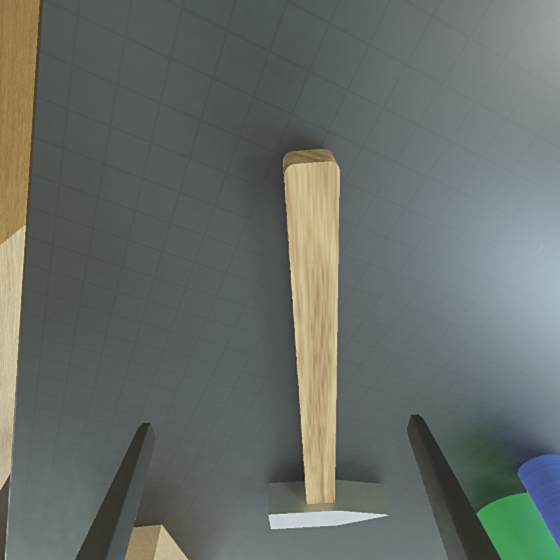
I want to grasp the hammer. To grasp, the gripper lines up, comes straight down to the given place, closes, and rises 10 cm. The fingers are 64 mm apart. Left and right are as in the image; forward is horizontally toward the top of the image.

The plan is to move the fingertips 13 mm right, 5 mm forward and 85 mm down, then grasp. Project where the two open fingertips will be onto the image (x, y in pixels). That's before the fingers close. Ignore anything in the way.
[231, 248] and [380, 243]

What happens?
It swings in the fingers, since they grip too far from its center of mass.

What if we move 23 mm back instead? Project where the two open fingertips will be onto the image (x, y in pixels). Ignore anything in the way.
[168, 479] and [393, 471]

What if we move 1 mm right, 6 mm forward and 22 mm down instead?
[171, 350] and [391, 344]

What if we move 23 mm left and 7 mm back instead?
[69, 448] and [316, 440]
